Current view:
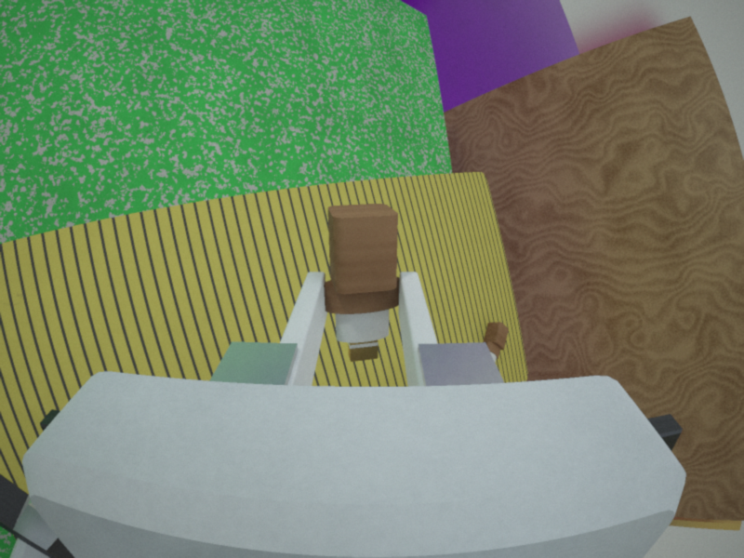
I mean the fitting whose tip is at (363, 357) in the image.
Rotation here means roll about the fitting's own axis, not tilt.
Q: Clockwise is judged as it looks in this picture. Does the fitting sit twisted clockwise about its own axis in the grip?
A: No
